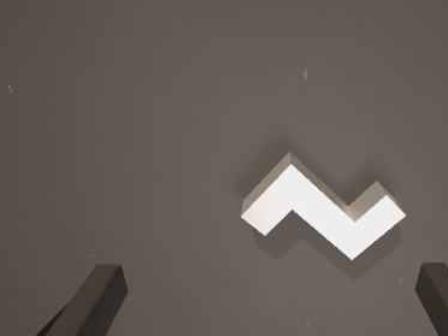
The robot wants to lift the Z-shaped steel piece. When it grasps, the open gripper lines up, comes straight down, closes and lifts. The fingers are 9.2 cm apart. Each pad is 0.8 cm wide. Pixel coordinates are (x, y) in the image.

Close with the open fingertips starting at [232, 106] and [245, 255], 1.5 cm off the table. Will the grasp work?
No.
